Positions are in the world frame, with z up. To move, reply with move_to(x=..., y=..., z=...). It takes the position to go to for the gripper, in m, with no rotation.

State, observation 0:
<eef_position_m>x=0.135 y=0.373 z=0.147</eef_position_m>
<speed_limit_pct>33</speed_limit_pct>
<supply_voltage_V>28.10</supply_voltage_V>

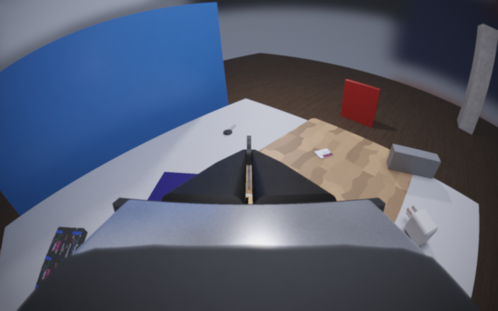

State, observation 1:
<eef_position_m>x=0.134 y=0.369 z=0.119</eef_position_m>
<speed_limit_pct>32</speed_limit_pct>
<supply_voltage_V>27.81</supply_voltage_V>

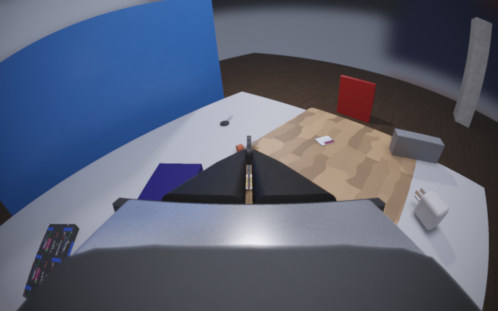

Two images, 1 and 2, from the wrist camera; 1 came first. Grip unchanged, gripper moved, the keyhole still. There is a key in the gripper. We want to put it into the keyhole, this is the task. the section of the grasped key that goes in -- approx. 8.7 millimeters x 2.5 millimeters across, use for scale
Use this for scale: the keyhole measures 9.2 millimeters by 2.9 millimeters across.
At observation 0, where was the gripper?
x=0.135 y=0.373 z=0.147
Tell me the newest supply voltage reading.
27.81 V
